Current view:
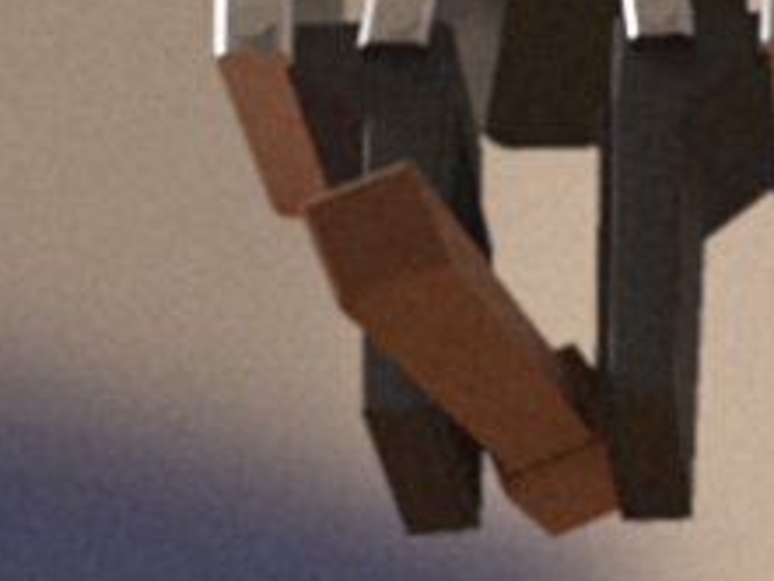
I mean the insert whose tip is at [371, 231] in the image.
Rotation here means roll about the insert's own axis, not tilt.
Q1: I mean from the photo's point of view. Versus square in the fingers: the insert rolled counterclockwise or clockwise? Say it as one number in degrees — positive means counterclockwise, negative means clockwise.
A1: 19.8
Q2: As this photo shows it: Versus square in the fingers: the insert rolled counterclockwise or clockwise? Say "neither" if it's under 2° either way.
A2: counterclockwise
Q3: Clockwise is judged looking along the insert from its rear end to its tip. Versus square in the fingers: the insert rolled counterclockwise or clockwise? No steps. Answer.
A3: clockwise
